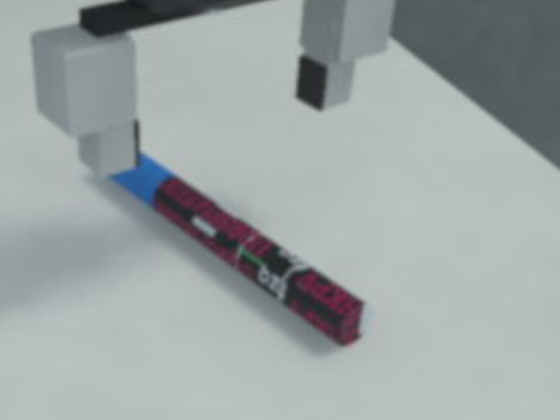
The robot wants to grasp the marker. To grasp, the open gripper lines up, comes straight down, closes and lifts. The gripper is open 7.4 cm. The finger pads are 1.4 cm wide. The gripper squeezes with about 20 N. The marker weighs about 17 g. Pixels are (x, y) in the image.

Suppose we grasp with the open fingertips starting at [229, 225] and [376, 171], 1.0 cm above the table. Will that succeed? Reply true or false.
false
